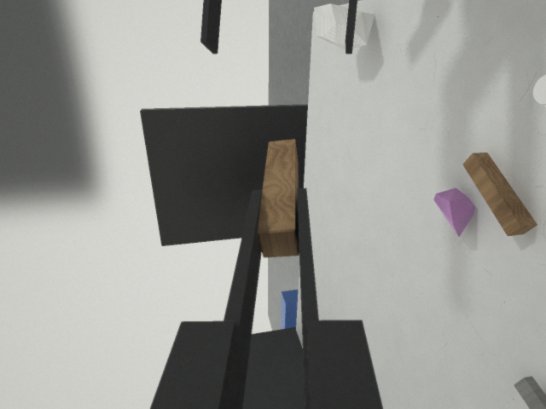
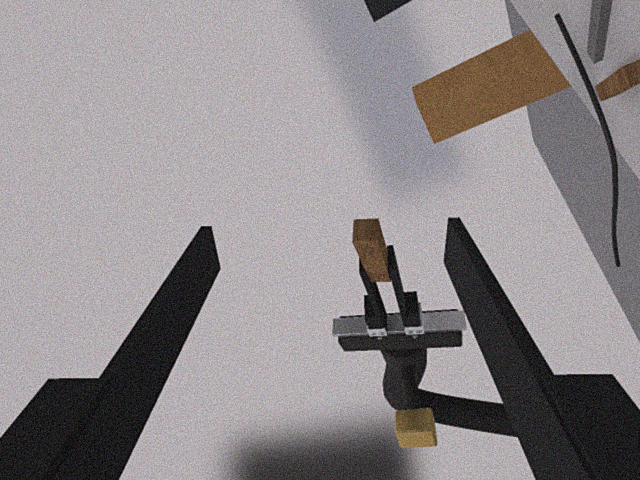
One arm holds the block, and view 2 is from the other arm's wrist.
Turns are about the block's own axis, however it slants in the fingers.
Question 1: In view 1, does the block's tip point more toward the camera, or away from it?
Away
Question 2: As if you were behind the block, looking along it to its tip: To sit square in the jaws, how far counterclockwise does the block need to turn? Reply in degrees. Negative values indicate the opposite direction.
-5
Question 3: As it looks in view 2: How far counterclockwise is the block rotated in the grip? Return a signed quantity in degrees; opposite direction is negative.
-5
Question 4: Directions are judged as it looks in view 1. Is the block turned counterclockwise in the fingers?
Yes
